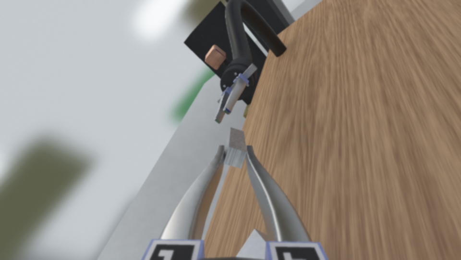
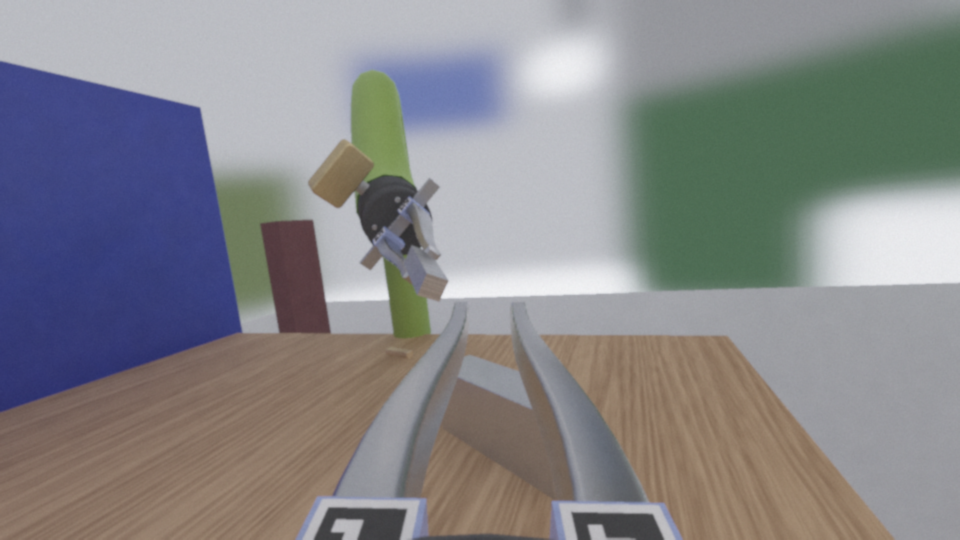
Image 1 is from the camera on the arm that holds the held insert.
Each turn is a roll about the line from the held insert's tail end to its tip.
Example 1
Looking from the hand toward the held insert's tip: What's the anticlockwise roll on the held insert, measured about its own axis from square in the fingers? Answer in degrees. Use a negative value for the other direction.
-17.2

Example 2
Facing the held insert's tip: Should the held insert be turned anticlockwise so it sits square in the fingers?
No
